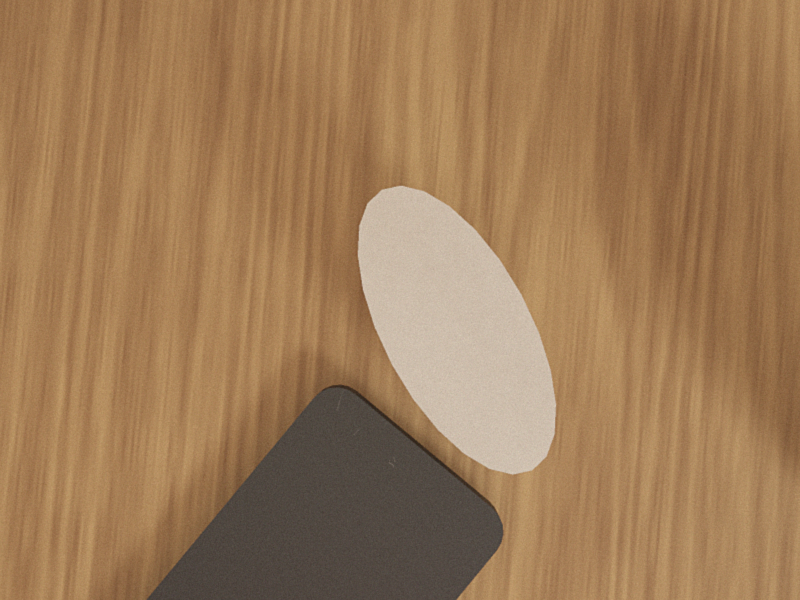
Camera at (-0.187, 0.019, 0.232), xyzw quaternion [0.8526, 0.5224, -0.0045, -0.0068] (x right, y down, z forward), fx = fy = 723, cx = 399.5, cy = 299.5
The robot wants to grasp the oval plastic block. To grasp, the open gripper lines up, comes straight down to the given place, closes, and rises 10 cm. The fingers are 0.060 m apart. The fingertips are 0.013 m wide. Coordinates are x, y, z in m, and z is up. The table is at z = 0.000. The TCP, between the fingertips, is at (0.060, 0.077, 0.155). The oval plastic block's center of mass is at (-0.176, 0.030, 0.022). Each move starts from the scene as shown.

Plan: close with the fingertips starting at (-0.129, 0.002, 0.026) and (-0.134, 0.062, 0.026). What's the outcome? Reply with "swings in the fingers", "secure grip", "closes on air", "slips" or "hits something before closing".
slips

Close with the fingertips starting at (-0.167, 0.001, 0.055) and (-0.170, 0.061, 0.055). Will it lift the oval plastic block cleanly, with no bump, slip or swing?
No.

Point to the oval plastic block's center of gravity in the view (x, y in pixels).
(450, 327)

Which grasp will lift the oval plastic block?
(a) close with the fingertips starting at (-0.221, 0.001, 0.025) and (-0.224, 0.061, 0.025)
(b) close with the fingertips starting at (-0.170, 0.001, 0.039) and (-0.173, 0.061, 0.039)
(b)

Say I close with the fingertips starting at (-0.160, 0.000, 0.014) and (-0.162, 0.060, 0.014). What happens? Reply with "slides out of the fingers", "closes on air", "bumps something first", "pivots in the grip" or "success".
success

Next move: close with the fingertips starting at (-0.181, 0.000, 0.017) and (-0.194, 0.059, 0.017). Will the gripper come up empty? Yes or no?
No

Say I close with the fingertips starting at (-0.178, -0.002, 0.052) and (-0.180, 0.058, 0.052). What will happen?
The fingers miss it, and close on air.
